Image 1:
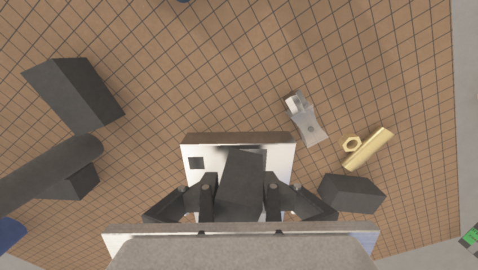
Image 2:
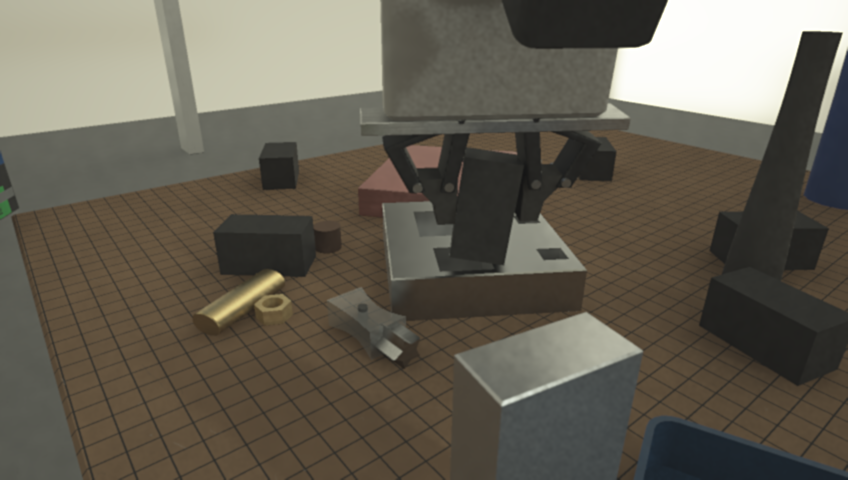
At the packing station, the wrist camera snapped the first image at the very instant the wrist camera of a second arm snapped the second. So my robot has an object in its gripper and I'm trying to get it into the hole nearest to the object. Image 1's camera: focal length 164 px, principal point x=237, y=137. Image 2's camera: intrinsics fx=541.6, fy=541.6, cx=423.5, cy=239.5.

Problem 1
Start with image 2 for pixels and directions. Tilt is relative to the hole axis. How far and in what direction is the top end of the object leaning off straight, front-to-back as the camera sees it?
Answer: 5.2° away from the camera
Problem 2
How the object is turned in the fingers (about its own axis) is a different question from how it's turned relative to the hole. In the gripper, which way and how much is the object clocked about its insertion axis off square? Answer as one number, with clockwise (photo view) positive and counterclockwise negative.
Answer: 10.9°
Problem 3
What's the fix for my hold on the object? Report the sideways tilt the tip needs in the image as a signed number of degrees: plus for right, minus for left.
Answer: 6.7°
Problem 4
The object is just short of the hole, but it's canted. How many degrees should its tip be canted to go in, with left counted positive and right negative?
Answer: -6.7°
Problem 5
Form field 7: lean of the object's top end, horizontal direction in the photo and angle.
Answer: Right, 6.7°
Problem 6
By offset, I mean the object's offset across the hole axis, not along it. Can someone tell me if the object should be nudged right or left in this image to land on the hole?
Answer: It should be nudged left.
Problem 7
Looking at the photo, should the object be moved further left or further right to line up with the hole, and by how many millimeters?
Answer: Further left, 7.2 mm
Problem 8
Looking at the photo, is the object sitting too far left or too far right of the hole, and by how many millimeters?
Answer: Too far right, 7.2 mm
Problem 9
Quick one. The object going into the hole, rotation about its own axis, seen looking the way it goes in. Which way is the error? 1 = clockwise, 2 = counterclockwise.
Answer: 1
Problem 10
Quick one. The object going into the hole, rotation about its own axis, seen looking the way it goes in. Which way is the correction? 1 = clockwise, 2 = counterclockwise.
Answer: 2
